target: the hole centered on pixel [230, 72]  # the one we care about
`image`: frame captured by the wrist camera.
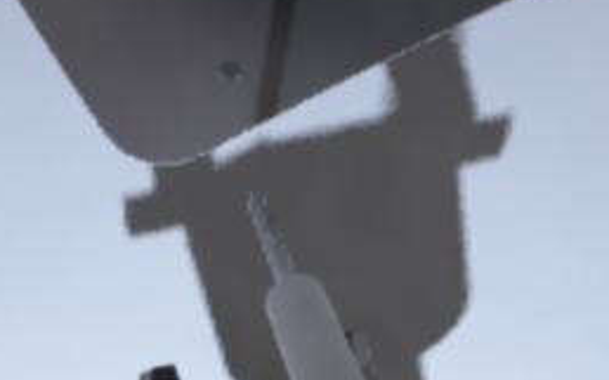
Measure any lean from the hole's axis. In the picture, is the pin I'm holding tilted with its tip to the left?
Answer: Yes
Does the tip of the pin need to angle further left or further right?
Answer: Further right
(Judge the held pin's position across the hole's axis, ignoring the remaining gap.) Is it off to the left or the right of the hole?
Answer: right
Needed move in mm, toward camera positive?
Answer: 25.8 mm
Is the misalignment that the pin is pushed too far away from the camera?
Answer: Yes
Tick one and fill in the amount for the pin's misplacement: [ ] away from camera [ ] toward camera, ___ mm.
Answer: Away from camera, 25.8 mm
